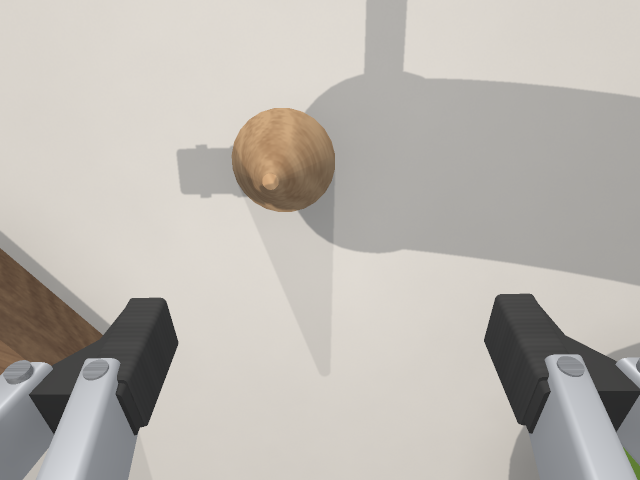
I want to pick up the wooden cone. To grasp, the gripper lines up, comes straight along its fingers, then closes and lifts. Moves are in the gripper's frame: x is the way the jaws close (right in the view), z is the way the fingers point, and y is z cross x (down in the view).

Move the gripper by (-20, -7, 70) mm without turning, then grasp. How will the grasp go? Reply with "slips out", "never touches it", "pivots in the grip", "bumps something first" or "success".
success

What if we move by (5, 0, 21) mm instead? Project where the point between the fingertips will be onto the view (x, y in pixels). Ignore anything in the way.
(345, 267)

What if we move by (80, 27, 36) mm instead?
(561, 300)

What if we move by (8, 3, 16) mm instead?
(358, 288)

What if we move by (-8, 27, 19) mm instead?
(303, 340)

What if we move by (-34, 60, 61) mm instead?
(254, 321)
